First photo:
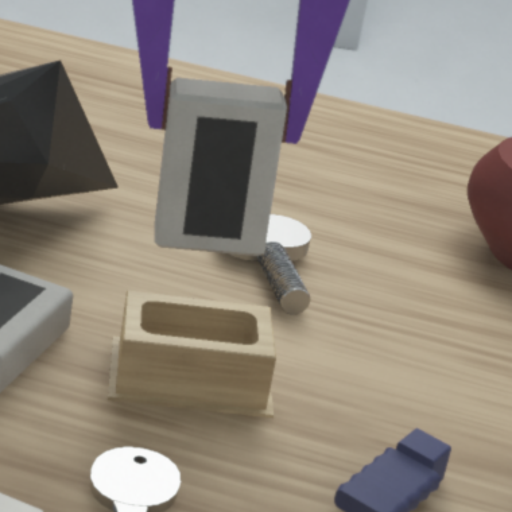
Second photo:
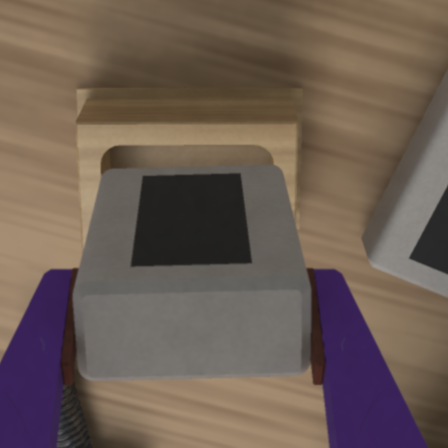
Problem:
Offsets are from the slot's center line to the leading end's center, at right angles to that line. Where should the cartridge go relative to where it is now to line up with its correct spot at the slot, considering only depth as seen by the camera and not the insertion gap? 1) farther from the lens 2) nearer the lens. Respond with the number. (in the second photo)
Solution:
1
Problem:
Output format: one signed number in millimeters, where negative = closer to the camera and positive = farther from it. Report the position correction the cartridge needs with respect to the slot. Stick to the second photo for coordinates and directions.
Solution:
8
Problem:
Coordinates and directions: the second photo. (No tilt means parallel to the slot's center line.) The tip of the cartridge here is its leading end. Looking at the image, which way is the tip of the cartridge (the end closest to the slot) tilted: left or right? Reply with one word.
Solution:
left
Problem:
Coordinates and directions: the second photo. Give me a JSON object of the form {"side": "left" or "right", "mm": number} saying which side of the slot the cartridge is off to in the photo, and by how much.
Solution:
{"side": "right", "mm": 1}
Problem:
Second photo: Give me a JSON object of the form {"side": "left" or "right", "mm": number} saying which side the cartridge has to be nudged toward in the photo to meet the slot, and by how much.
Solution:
{"side": "left", "mm": 1}
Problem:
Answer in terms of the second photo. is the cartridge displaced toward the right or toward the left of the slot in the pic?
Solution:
toward the right
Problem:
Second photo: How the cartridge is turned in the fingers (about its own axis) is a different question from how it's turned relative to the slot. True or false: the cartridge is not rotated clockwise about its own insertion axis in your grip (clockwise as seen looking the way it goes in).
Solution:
True
